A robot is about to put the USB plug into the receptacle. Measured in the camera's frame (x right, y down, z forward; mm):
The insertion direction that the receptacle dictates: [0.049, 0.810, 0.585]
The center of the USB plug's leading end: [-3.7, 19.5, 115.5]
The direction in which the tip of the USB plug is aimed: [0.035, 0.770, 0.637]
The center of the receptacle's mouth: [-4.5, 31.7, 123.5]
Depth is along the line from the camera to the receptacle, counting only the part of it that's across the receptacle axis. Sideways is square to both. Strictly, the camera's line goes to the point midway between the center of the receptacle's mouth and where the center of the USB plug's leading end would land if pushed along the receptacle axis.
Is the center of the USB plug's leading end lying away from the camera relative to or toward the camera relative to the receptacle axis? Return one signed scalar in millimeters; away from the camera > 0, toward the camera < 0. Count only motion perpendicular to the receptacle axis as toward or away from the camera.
1

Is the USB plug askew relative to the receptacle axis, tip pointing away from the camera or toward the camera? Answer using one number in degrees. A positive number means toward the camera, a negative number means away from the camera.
-3.8

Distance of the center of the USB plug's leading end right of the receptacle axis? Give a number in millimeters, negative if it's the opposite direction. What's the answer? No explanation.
2
